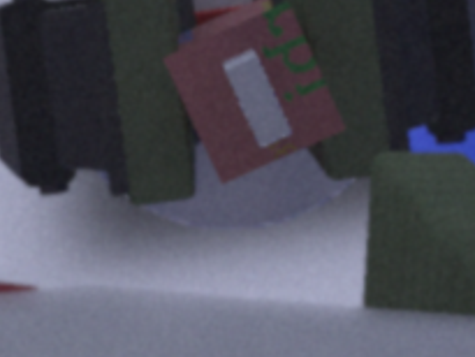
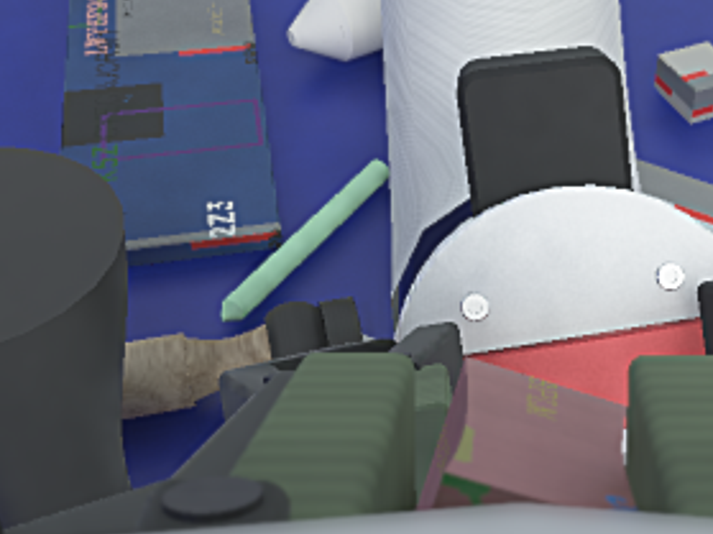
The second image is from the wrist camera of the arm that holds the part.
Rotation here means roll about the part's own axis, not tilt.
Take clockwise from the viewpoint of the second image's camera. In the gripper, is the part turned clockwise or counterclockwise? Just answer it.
Clockwise
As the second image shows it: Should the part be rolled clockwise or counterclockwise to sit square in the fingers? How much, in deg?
Counterclockwise, 17.2°
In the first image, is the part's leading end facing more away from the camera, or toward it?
Toward
